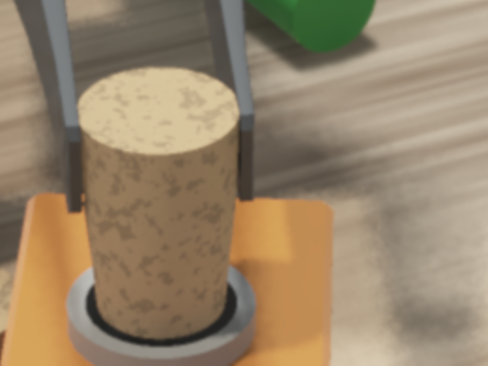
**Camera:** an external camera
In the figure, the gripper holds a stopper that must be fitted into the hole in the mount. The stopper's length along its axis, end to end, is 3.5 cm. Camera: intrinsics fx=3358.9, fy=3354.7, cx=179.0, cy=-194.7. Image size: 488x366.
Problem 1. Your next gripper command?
It's lined up and straight, so guide it straight in.
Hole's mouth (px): [161, 302]
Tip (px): [161, 301]
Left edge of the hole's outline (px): [84, 302]
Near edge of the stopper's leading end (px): [161, 338]
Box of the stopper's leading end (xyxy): [97, 265, 224, 338]
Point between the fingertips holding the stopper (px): [161, 171]
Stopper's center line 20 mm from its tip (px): [159, 193]
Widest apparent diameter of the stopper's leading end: 127 px
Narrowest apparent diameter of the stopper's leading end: 73 px
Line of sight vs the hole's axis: 55°
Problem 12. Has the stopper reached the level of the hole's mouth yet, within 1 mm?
Yes
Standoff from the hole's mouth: 0 mm
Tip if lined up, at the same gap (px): [161, 301]
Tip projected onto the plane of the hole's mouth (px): [161, 302]
